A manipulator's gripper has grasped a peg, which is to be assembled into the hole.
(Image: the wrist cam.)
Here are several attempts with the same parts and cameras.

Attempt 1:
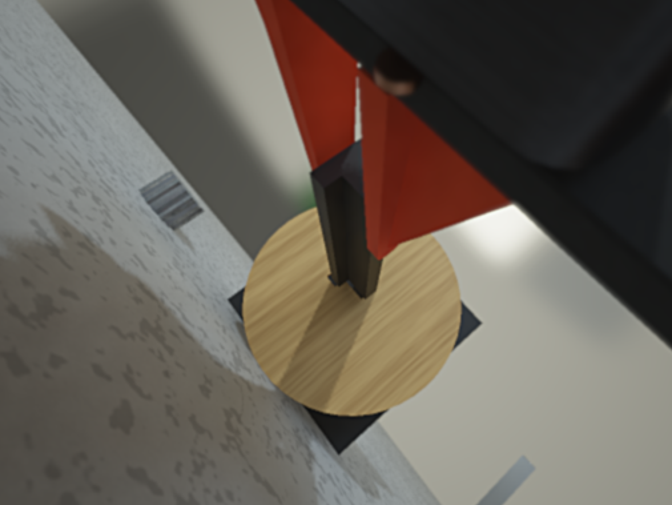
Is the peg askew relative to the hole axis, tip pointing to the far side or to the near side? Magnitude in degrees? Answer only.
1 deg to the near side

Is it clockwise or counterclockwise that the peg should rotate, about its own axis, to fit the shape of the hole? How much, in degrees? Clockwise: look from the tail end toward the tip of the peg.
0 deg

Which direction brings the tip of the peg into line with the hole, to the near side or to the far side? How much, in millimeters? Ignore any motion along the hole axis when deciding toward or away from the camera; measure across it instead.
1.2 mm to the far side

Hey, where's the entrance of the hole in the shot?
[354, 278]

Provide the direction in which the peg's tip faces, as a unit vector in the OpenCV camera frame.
[-0.01, 0.34, 0.94]

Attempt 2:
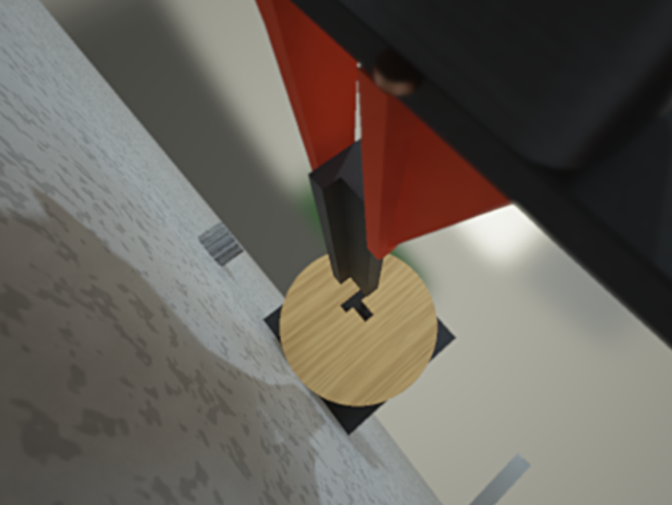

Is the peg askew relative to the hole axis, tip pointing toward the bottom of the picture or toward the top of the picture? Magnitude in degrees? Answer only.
0 deg

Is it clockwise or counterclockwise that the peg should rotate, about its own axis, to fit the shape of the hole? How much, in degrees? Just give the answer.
0 deg

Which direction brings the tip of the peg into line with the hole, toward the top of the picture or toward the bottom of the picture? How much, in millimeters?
0.0 mm

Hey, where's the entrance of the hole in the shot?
[360, 307]

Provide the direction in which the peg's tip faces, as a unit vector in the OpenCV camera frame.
[0.00, 0.33, 0.95]

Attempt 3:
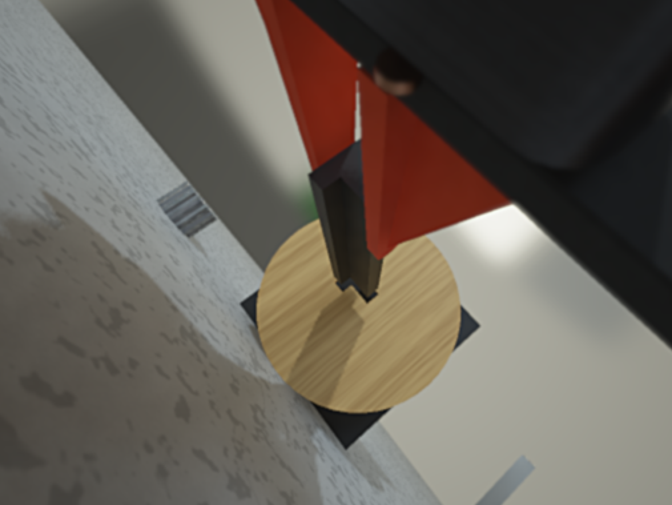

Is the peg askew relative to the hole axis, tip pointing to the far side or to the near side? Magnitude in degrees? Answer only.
0 deg

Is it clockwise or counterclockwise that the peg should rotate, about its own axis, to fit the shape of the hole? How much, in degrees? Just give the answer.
0 deg

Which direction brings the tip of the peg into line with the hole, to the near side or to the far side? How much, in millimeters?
0.2 mm to the far side

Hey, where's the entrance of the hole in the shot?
[360, 284]

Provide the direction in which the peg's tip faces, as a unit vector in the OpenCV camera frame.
[0.00, 0.33, 0.95]

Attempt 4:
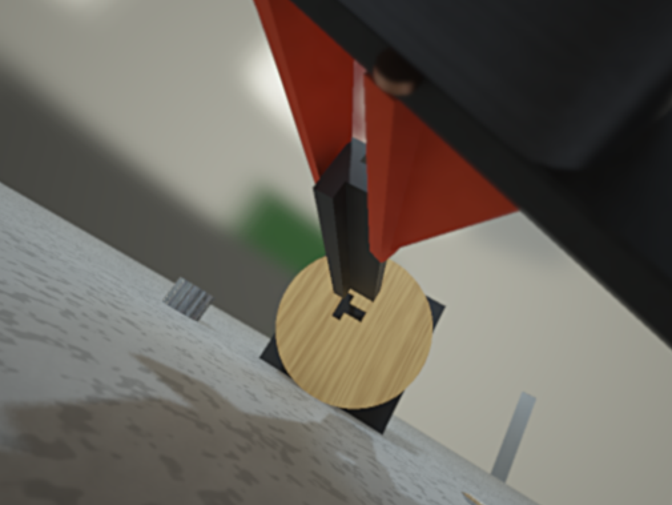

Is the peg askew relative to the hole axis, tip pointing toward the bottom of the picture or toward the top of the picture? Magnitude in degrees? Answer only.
3 deg down

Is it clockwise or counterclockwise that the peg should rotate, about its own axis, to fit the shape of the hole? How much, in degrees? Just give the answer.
1 deg counterclockwise

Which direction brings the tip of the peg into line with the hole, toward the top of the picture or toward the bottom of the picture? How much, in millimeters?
3.0 mm up

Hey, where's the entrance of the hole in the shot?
[351, 310]

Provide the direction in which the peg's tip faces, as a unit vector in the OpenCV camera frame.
[-0.01, 0.38, 0.93]
